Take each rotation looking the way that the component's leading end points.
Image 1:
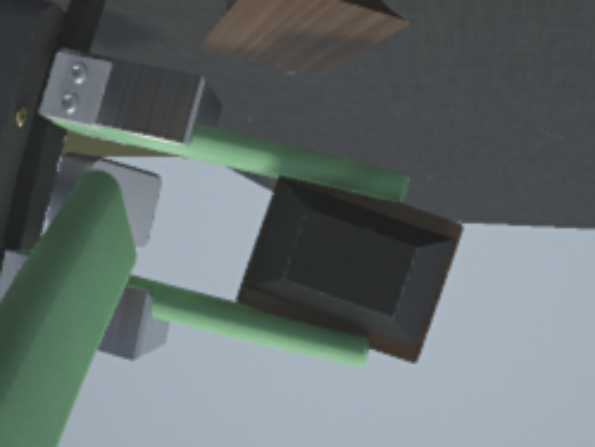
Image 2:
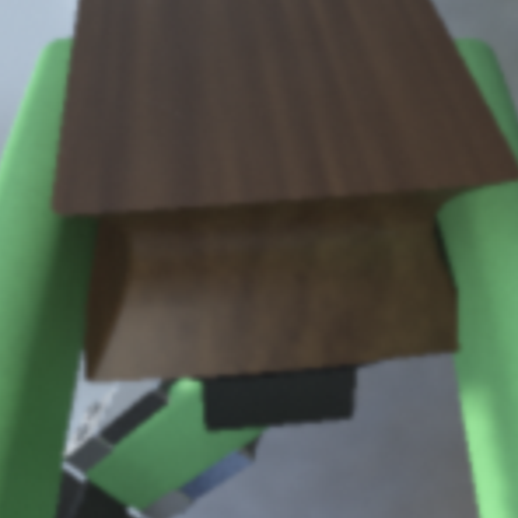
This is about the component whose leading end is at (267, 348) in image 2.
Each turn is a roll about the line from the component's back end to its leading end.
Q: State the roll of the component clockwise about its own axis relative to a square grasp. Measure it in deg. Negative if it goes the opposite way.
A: -6
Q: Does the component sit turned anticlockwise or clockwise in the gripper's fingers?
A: anticlockwise
